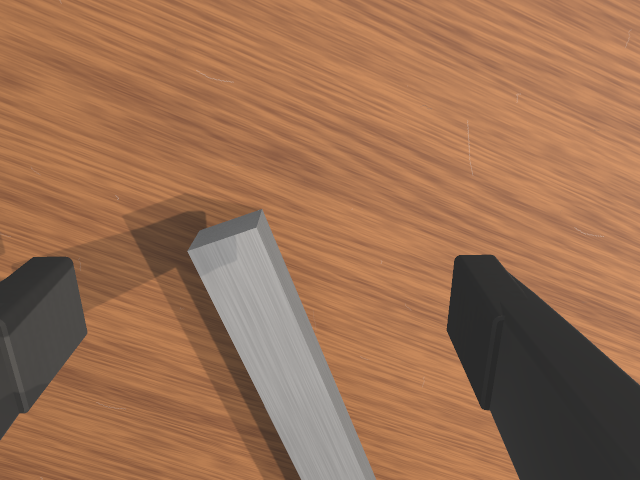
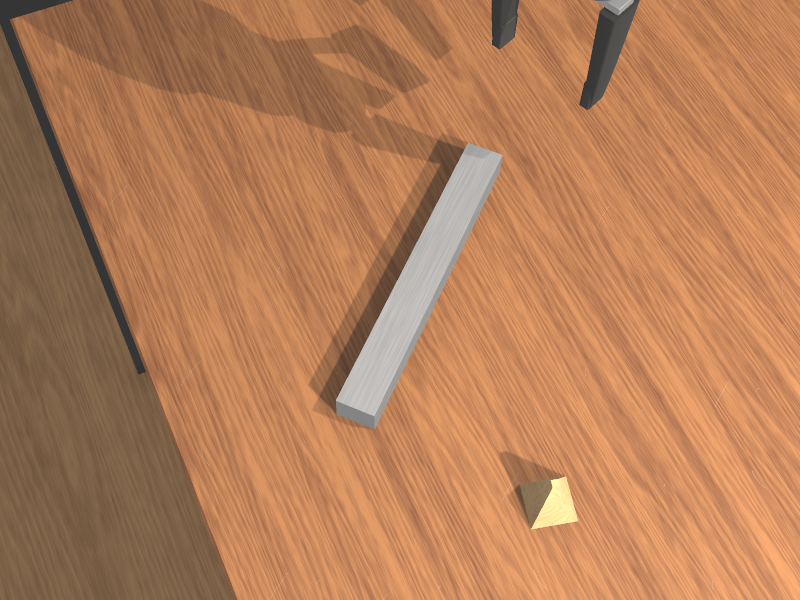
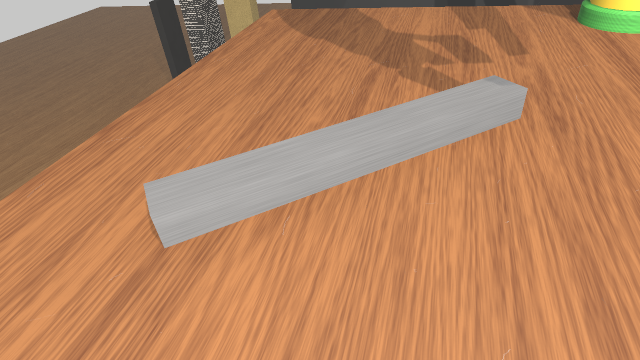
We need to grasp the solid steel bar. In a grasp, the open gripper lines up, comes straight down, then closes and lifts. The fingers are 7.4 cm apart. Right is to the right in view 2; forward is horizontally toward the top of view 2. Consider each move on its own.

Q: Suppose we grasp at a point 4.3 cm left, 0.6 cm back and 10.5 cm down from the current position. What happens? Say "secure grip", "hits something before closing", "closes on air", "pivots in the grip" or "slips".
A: pivots in the grip

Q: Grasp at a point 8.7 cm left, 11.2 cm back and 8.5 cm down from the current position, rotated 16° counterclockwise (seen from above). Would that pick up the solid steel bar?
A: No

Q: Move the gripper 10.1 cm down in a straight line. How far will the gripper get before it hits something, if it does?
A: All the way

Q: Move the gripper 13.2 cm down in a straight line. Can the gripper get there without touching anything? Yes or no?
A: No

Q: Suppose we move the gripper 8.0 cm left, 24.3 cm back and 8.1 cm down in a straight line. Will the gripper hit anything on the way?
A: No
